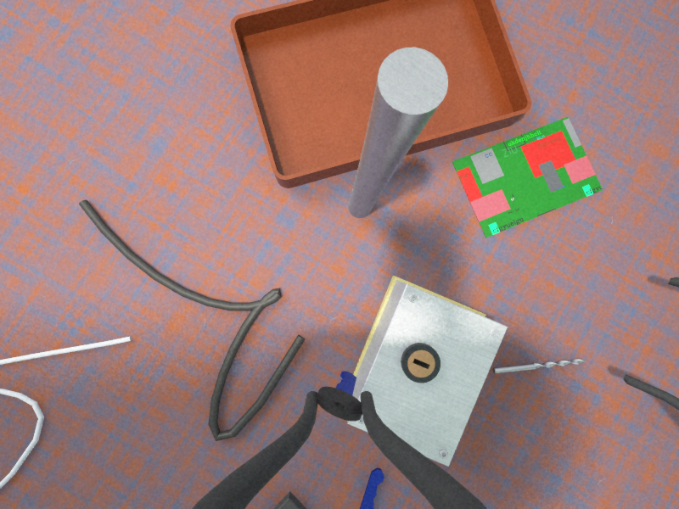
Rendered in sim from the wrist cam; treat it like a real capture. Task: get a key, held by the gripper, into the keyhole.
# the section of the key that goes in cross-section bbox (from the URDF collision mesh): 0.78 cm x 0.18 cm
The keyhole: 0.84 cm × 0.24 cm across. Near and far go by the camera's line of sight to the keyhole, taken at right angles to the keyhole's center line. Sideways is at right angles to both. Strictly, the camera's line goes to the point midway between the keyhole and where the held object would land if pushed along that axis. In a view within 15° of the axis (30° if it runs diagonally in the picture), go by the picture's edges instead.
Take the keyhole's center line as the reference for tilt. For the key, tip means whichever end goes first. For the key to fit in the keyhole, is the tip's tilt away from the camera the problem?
Yes
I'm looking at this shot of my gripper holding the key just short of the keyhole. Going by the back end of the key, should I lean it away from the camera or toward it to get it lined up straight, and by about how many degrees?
Away from the camera, 5°
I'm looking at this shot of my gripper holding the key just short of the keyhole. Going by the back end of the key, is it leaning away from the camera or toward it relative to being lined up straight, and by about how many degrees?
Toward the camera, 5°
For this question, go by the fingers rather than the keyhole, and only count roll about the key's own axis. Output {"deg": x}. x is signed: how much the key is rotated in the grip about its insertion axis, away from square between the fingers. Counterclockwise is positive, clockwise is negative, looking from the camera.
{"deg": -22}
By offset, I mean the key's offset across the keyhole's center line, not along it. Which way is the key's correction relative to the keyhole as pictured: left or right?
Right
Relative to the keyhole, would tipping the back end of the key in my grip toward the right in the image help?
Yes
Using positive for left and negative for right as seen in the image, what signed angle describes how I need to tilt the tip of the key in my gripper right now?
6°
